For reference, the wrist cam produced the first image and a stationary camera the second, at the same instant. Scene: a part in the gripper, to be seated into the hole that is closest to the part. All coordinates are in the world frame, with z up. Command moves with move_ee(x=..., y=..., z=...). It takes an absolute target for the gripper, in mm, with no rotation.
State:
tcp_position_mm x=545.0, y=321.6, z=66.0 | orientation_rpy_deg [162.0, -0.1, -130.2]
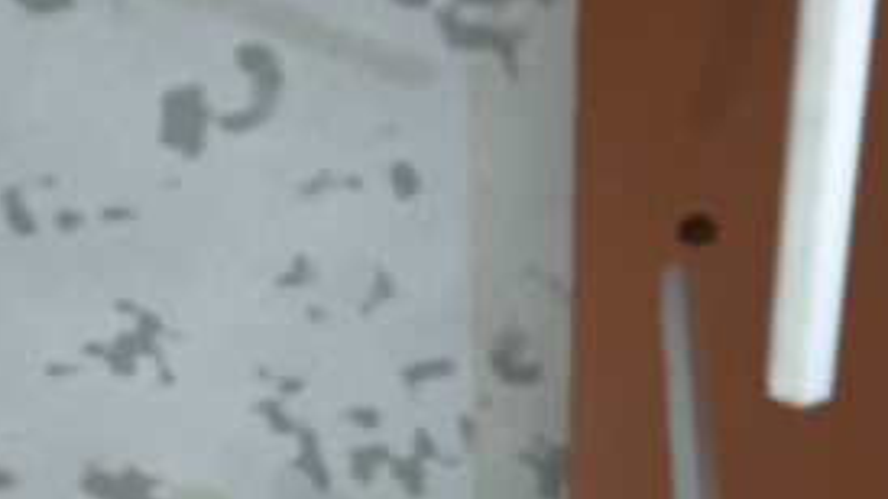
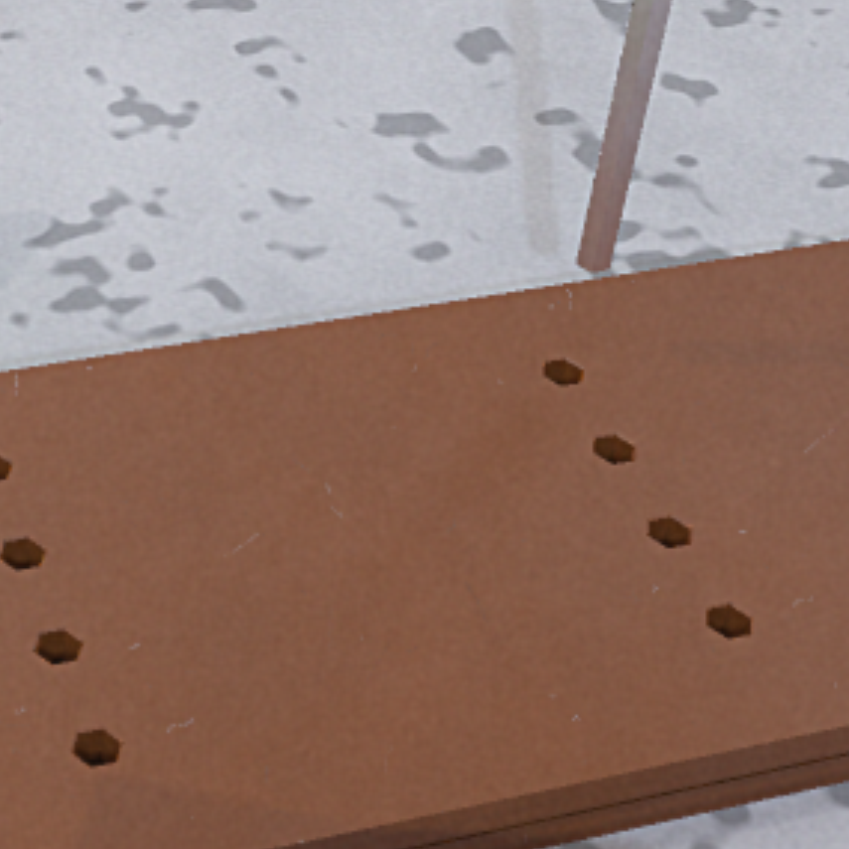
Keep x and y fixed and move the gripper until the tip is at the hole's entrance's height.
move_ee(x=545.0, y=321.6, z=55.9)
